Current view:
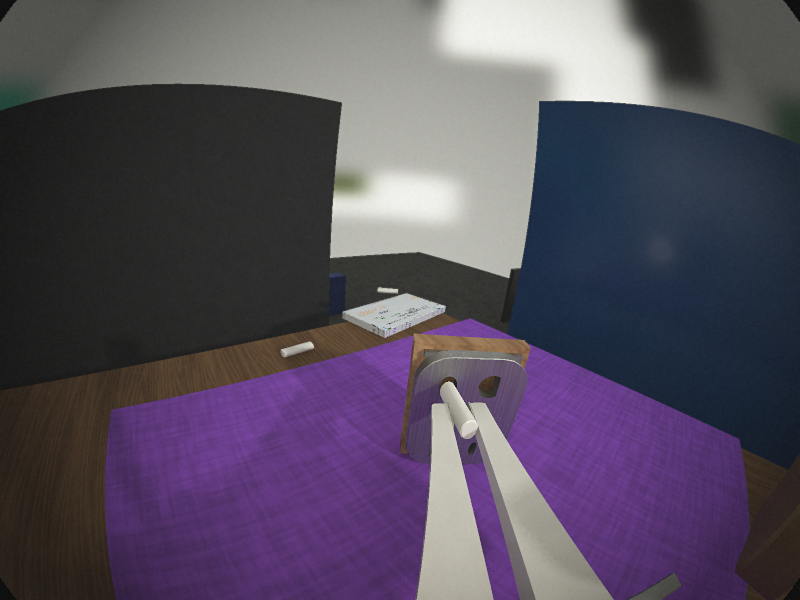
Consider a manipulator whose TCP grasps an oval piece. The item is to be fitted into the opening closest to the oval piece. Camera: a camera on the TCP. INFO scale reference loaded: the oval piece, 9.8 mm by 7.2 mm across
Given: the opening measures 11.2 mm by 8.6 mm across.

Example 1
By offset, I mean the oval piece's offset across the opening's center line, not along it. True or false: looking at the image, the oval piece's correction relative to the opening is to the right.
True

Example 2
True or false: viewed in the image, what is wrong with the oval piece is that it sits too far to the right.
False

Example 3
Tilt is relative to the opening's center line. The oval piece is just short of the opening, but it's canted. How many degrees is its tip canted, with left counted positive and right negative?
+8.3°

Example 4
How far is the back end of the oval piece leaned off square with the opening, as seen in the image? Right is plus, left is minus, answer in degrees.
8.3°

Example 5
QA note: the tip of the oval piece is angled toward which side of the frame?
Left
